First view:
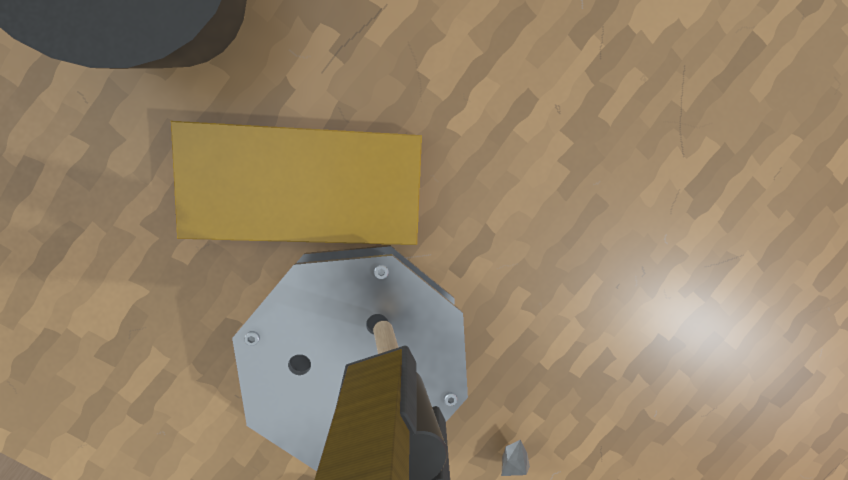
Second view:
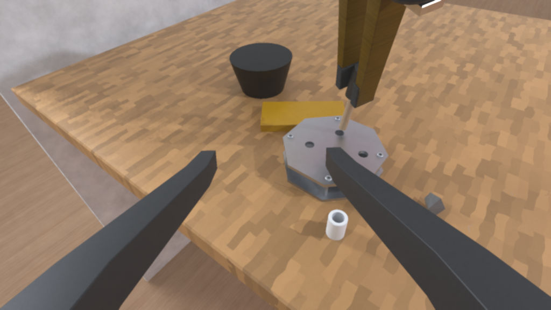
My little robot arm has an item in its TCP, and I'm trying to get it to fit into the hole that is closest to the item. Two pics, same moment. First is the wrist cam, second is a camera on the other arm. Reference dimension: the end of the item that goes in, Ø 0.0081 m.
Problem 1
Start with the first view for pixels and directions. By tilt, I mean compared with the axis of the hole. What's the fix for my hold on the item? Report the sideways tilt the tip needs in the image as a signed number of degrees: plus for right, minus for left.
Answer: 6°
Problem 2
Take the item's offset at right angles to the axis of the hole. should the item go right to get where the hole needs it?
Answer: no
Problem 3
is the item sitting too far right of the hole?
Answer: yes
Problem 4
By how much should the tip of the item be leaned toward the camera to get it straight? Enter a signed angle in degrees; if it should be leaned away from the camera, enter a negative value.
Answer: -5°
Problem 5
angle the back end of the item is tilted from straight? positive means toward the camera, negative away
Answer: -5°
